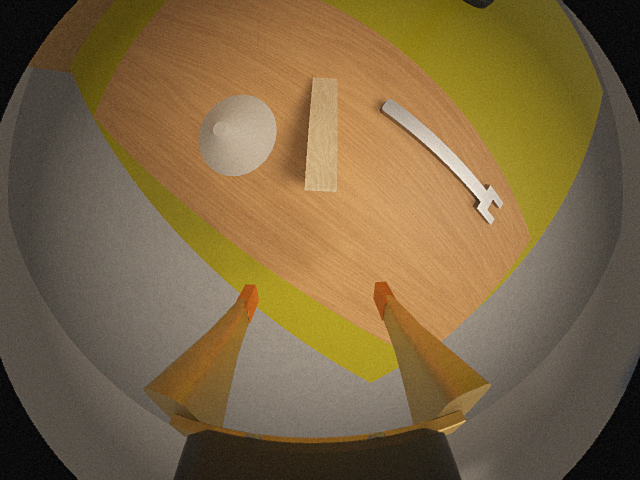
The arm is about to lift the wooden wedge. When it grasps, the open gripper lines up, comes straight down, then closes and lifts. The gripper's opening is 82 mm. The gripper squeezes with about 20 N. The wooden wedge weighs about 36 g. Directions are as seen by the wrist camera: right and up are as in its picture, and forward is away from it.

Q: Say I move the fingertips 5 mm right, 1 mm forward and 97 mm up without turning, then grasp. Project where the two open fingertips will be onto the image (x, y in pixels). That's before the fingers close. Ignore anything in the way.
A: (266, 157) and (377, 156)

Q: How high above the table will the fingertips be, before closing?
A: 40 mm

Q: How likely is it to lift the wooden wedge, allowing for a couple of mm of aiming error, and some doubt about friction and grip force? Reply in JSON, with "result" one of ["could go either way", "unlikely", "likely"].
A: {"result": "could go either way"}
